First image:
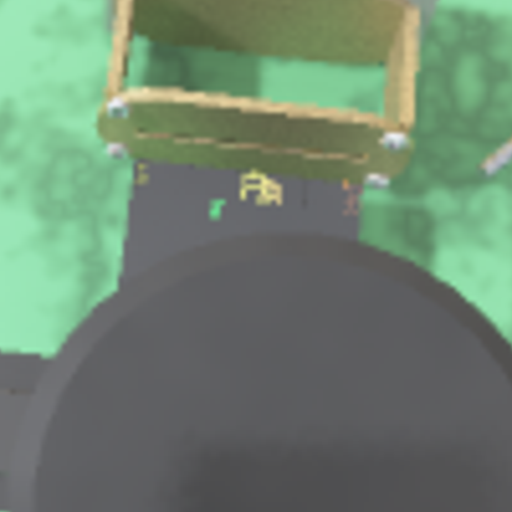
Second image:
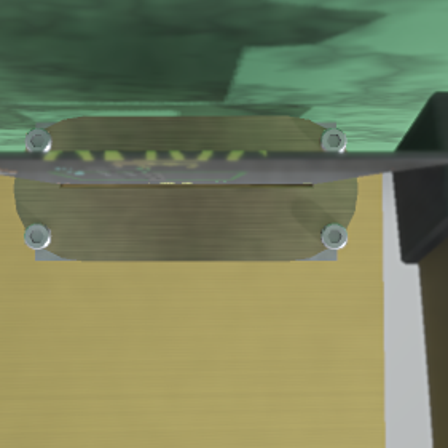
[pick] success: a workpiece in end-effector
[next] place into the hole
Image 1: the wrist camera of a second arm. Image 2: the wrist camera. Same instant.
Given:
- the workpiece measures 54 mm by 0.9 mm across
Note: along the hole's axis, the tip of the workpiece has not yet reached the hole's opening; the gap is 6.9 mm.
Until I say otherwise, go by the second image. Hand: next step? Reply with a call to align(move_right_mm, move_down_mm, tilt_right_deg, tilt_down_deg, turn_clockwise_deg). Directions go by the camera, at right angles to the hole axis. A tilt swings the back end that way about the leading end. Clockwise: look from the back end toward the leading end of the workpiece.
align(0.0, 0.0, 0, 0, 0)
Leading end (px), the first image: [248, 171]
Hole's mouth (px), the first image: [250, 146]
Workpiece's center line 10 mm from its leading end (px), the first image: [244, 209]
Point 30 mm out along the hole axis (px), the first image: [239, 261]
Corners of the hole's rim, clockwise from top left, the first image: [140, 131], [362, 157], [361, 160], [140, 134]
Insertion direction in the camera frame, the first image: [0.13, -0.92, 0.36]
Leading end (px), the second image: [186, 181]
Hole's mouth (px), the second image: [186, 182]
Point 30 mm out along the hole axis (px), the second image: [186, 177]
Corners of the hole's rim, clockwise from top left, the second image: [64, 179], [308, 179], [309, 186], [64, 186]
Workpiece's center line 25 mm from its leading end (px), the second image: [186, 177]
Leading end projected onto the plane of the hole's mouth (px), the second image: [186, 182]
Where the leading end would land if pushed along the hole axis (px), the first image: [250, 146]
